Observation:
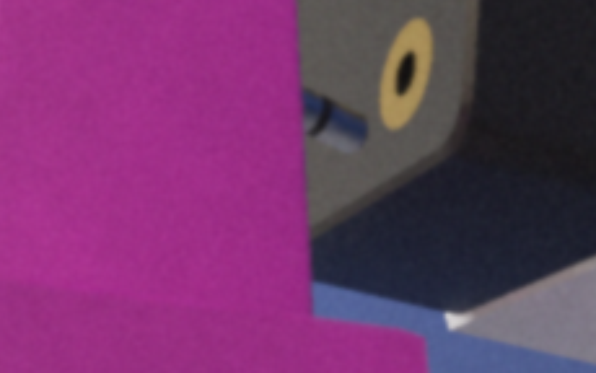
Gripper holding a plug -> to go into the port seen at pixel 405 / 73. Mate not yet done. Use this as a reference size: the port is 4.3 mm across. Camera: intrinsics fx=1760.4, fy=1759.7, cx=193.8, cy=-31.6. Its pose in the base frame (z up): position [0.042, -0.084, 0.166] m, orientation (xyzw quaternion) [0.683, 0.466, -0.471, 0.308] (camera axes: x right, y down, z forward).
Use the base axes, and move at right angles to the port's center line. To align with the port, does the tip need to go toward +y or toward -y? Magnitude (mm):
-y, 4.7 mm
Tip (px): (359, 136)
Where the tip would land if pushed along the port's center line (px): (423, 152)
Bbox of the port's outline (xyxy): [395, 50, 416, 96]

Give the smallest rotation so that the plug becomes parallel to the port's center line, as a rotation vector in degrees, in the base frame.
[11, 5, 3]
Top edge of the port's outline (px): (411, 50)

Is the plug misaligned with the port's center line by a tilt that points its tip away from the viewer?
Yes

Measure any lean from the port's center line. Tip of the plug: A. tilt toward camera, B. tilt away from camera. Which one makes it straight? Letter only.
A

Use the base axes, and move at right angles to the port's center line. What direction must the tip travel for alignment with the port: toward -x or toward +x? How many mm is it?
-x, 8.7 mm

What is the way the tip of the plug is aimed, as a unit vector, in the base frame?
[0.34, -0.20, -0.92]
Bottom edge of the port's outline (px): (399, 96)
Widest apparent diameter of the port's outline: 48 px
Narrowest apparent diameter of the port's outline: 18 px
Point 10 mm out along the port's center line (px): (303, 45)

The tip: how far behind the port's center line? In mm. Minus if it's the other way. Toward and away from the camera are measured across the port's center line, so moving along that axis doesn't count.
-8.0

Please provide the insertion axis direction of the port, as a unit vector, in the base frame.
[0.26, 0.00, -0.96]

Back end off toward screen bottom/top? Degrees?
Toward screen top, 10°
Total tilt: 13°
